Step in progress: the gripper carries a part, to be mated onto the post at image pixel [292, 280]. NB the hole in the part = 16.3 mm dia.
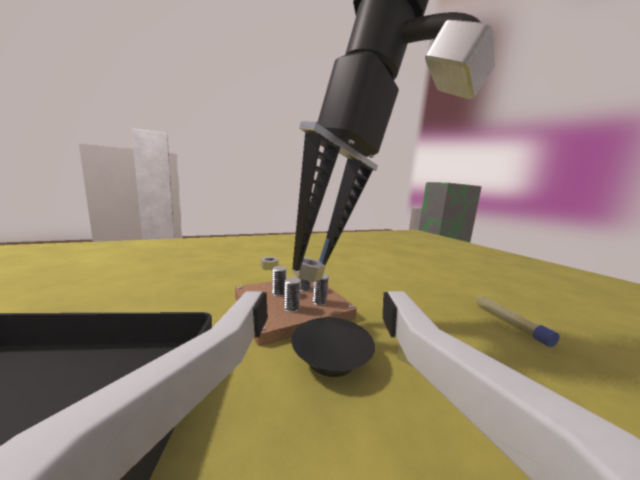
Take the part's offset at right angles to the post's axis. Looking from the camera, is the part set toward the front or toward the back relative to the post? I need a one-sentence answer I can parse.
It is set toward the front.
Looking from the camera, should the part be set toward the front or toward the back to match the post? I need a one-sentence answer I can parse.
It should be set toward the back.
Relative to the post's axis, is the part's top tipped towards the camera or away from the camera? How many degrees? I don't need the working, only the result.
away, 1°
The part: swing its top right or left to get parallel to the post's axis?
left
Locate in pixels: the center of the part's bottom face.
(306, 275)
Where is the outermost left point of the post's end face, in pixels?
(285, 279)
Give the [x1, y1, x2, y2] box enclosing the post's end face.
[285, 277, 300, 283]
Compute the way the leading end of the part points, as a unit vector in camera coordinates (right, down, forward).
[-0.26, 0.95, 0.17]
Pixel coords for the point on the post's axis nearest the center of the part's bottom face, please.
(293, 271)
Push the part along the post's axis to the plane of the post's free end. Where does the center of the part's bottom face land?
(306, 284)
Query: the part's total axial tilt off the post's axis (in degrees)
11°
